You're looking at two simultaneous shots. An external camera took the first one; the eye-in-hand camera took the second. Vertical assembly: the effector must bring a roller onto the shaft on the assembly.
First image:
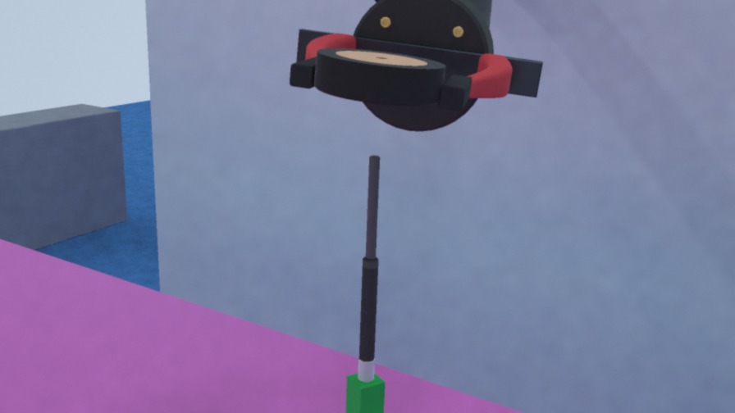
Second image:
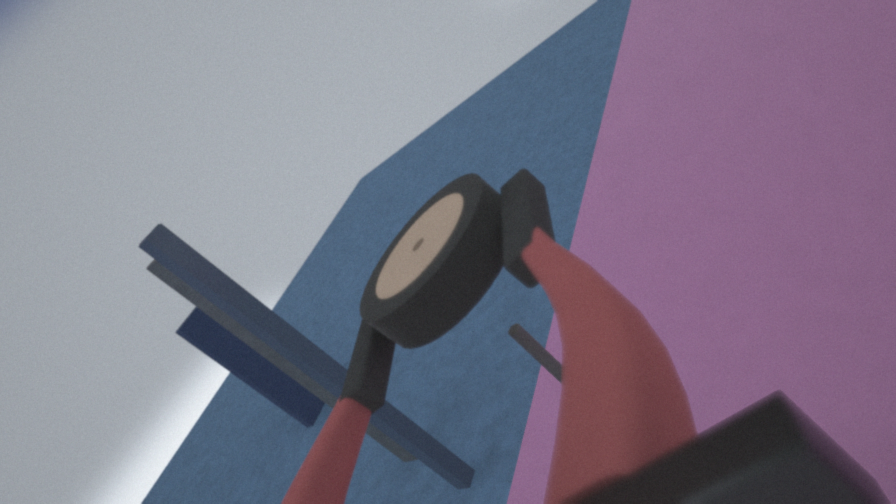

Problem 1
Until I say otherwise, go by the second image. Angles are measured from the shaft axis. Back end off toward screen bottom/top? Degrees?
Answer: Toward screen bottom, 4°
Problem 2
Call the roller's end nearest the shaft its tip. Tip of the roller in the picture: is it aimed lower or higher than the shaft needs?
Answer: higher
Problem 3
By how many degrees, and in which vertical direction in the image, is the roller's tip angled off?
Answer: 4° up
